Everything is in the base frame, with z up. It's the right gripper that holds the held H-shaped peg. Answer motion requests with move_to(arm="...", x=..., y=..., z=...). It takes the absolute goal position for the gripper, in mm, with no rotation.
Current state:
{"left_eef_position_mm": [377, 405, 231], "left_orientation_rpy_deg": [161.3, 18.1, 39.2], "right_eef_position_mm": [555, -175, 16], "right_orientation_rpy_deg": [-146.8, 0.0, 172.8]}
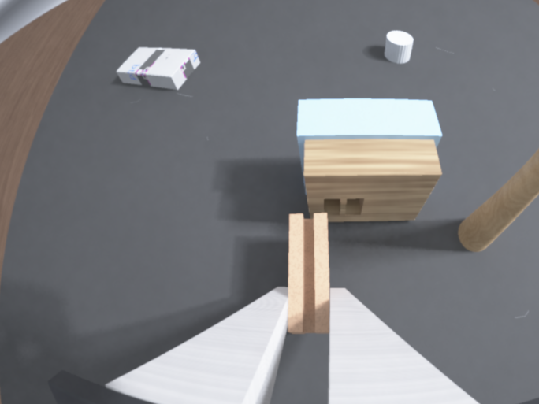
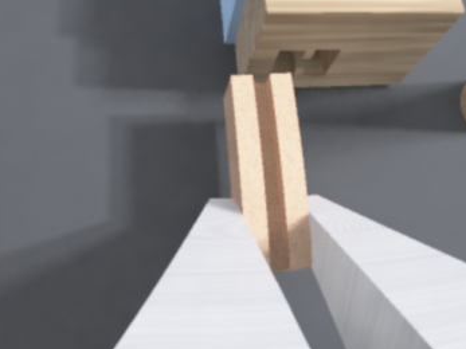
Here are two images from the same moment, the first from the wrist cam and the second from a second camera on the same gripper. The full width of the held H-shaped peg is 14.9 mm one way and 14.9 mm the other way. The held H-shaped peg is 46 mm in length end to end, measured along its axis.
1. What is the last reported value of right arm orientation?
[-146.8, 0.0, 172.8]
